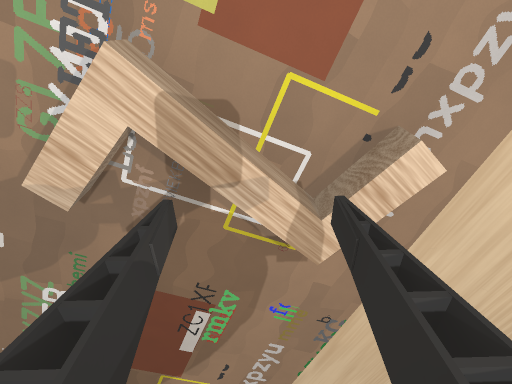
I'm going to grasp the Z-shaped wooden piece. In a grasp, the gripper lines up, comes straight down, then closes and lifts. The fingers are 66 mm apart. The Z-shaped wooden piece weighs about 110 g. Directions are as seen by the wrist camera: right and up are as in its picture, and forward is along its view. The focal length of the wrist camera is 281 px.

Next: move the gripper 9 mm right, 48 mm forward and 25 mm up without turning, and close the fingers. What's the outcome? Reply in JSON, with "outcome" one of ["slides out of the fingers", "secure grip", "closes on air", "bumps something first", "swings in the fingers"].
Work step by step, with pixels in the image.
Open fingertips: [214, 165] and [326, 162]
Their height above the table: 6 mm
Way in: a finger hits the Z-shaped wooden piece at [209, 168].
Answer: {"outcome": "bumps something first"}
